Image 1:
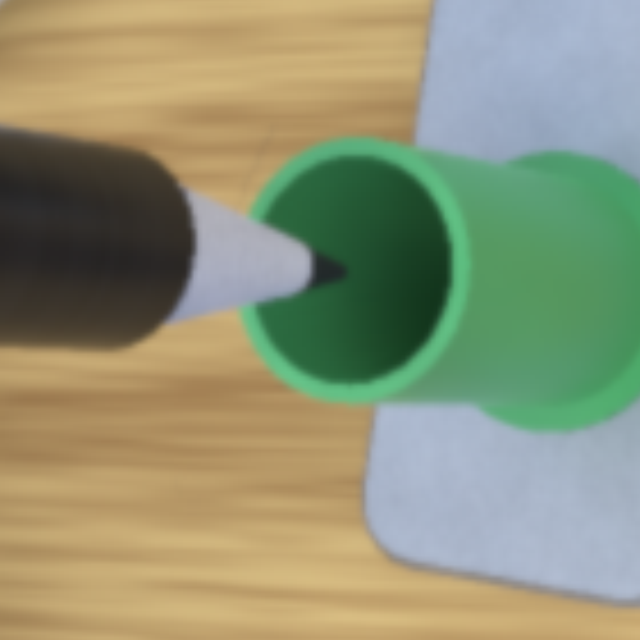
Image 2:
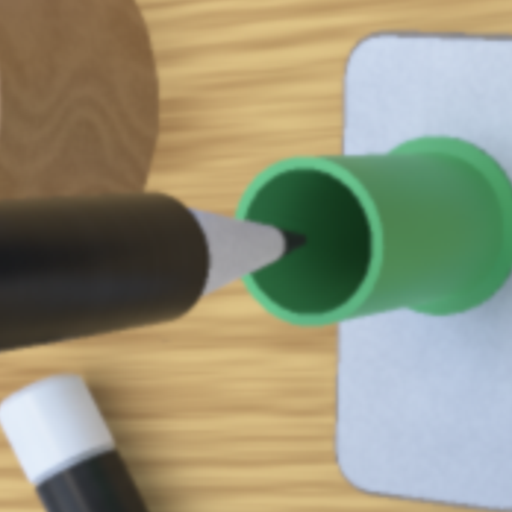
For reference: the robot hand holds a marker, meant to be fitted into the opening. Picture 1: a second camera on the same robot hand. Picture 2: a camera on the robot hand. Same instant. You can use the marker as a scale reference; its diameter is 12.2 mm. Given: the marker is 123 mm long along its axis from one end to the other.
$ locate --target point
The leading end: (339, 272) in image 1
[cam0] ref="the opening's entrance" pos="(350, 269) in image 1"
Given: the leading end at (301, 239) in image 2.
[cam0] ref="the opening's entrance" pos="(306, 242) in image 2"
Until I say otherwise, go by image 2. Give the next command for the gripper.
It's lined up and straight, so slide it straight in.
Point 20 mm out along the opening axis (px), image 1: (190, 251)
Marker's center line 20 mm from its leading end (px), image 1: (176, 255)
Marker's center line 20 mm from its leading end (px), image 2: (197, 252)
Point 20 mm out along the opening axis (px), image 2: (202, 254)
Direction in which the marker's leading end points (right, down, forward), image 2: [0.36, -0.13, 0.93]
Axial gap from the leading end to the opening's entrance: 0.1 cm
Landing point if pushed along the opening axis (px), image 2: (307, 239)
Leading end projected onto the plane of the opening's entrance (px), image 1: (348, 273)
